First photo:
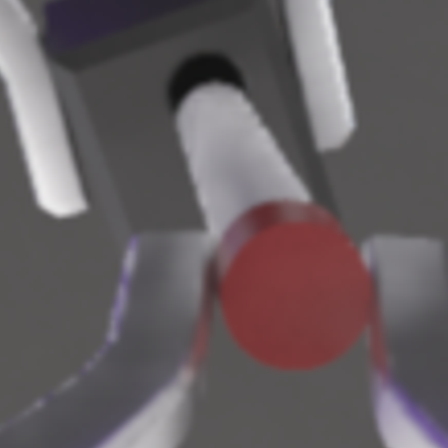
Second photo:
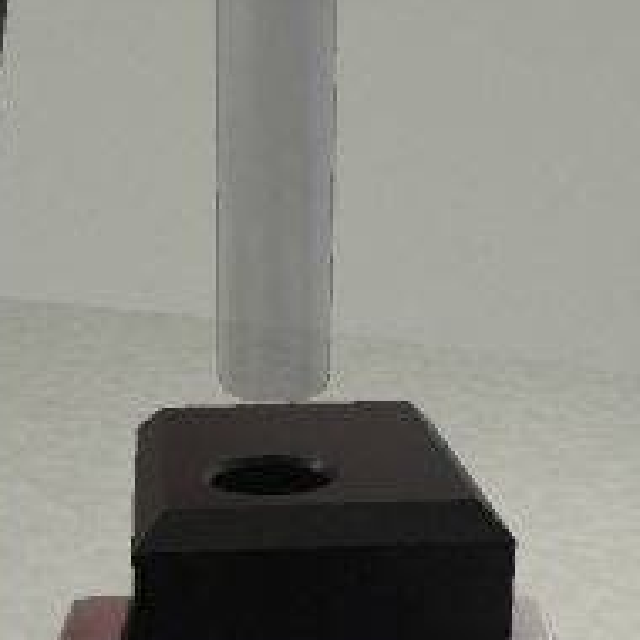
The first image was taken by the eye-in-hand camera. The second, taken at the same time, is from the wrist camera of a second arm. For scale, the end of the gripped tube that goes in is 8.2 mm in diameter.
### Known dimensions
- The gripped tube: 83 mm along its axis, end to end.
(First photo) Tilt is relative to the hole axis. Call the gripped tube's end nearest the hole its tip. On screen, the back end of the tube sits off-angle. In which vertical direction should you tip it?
Down

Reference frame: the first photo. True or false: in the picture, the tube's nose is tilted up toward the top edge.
False

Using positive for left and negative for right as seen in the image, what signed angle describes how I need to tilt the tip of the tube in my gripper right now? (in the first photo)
2°

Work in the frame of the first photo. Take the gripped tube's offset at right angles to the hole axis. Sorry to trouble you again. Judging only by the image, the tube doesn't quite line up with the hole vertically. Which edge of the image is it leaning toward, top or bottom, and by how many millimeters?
Bottom, 1.9 mm
